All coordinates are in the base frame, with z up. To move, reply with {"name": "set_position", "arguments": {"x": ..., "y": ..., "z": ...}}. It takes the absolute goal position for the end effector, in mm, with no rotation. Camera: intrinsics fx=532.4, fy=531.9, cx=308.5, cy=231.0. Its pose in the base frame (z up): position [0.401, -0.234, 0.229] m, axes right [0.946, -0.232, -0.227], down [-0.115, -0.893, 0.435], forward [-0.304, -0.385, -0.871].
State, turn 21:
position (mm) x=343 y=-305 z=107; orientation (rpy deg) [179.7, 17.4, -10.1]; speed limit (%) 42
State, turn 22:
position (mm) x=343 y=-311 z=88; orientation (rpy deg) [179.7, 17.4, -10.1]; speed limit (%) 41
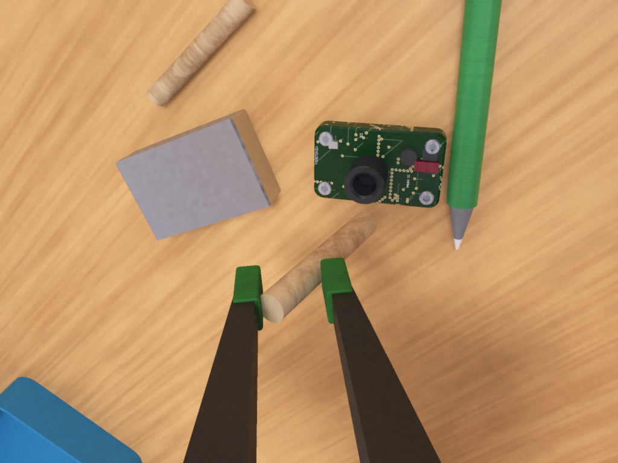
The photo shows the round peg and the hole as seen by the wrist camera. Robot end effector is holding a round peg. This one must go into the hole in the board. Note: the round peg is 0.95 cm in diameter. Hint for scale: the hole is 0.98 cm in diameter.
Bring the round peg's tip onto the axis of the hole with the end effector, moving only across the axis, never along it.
{"name": "set_position", "arguments": {"x": 341, "y": -304, "z": 88}}
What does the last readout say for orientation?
[179.7, 17.4, -10.1]
